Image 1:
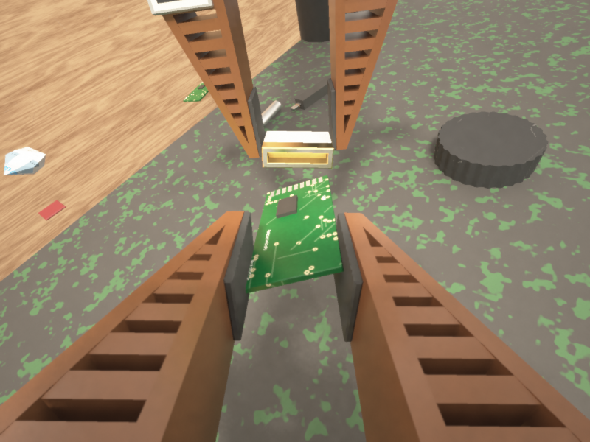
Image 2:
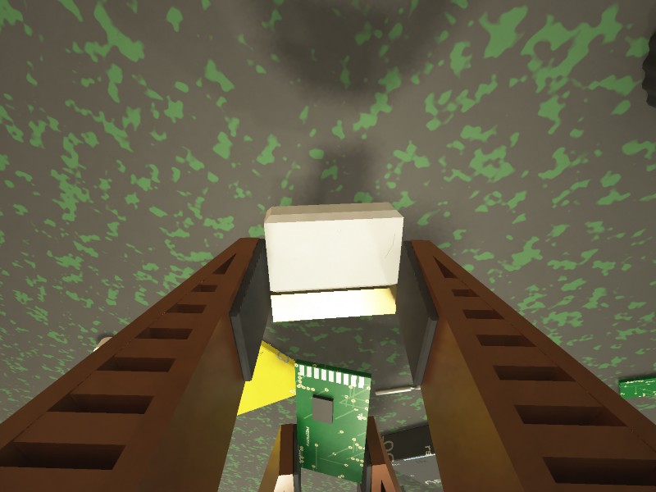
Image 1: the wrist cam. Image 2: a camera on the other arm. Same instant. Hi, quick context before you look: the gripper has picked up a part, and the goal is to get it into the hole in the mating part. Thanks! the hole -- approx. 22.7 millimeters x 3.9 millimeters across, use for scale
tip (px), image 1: (297, 186)
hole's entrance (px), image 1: (297, 158)
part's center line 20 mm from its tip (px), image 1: (295, 218)
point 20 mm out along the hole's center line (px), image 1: (297, 180)
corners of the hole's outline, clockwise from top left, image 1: (267, 152), (327, 153), (327, 163), (267, 162)
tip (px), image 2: (332, 367)
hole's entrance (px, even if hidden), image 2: (333, 308)
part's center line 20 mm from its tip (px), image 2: (331, 421)
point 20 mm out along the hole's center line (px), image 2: (333, 374)
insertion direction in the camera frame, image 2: [-0.01, -0.92, -0.40]
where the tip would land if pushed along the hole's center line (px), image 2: (332, 303)
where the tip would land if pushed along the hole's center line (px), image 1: (297, 163)
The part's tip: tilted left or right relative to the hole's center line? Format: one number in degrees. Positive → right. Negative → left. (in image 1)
2
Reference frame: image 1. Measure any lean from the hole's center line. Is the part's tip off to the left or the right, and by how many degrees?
The right, 2°
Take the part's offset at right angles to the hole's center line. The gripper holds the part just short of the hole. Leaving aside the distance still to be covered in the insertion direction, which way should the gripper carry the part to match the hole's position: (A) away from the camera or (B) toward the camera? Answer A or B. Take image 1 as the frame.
B
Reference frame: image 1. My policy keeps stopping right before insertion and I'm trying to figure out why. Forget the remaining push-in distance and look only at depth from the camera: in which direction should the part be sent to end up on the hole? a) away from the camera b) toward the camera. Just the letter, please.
b
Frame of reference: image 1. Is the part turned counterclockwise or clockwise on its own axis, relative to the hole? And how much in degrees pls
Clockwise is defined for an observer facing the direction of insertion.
20 degrees counterclockwise
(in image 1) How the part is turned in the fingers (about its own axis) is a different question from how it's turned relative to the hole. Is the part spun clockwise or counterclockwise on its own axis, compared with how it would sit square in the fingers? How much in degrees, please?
20 degrees counterclockwise
